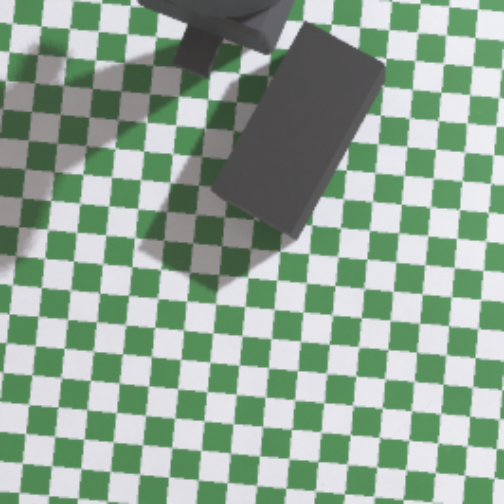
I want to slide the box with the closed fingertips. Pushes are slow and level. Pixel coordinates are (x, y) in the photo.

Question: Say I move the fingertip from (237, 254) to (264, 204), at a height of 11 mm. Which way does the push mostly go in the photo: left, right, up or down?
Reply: up

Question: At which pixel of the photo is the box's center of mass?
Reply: (300, 133)

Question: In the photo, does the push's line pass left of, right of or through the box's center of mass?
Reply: Through it

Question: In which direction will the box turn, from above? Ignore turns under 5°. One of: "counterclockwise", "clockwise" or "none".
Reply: none
